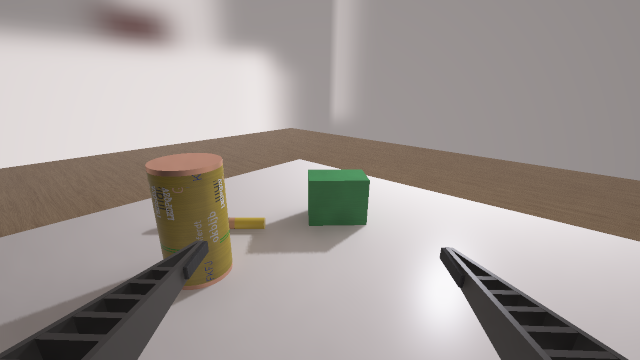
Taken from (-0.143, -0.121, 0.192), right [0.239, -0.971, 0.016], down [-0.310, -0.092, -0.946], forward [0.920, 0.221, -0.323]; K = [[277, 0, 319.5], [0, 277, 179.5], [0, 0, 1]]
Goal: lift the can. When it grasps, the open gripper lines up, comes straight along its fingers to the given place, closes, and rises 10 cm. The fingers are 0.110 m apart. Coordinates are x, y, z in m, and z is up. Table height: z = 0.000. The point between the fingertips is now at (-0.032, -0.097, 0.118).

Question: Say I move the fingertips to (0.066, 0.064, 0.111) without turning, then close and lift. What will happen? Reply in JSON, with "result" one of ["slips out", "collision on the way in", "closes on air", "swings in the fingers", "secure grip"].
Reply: {"result": "secure grip"}
